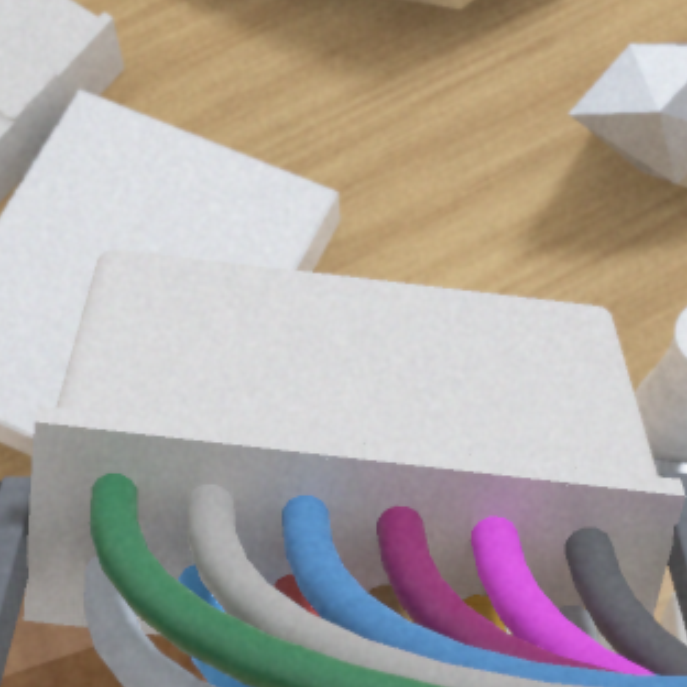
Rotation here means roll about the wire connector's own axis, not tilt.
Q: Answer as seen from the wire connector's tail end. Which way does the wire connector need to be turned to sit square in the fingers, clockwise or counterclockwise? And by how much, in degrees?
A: counterclockwise, 8°

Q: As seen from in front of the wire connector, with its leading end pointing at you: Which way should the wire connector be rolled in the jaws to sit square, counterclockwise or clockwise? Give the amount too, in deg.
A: clockwise, 8°

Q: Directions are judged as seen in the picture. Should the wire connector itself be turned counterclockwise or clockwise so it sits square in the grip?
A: counterclockwise

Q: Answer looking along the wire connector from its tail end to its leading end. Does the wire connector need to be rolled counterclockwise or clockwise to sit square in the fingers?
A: counterclockwise
